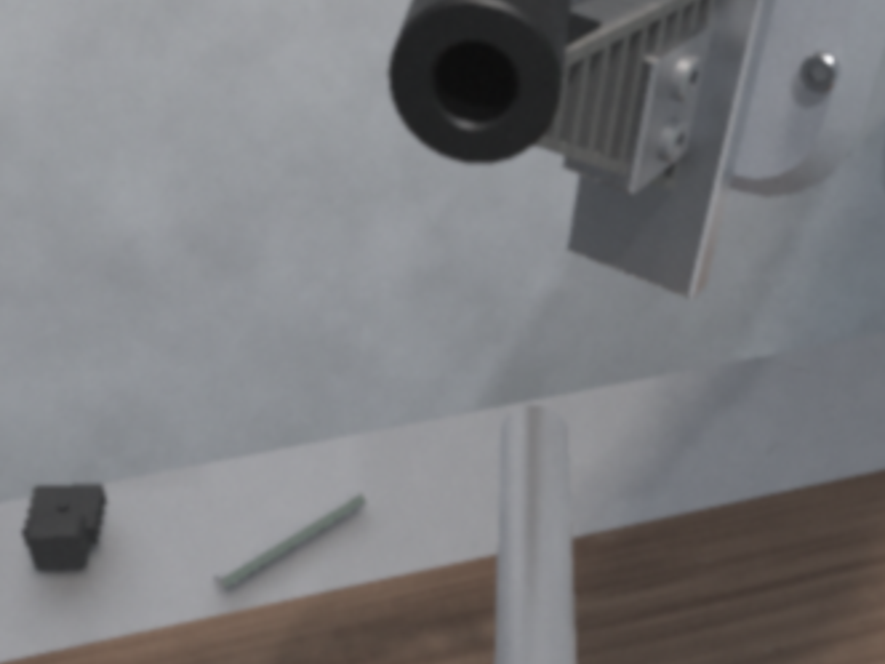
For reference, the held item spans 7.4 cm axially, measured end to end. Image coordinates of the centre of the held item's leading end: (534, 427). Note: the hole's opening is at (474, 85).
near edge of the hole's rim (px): (479, 44)
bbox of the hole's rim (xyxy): [432, 44, 516, 125]
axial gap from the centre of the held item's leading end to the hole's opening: 7.0 mm
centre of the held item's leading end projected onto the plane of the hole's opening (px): (538, 382)
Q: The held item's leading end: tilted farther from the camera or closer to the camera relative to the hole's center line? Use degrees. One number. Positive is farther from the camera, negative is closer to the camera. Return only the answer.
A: -1
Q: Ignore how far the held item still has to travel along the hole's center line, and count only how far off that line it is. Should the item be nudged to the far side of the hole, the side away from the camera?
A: No
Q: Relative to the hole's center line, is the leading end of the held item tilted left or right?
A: left
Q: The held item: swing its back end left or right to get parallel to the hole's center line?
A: left
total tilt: 4 deg
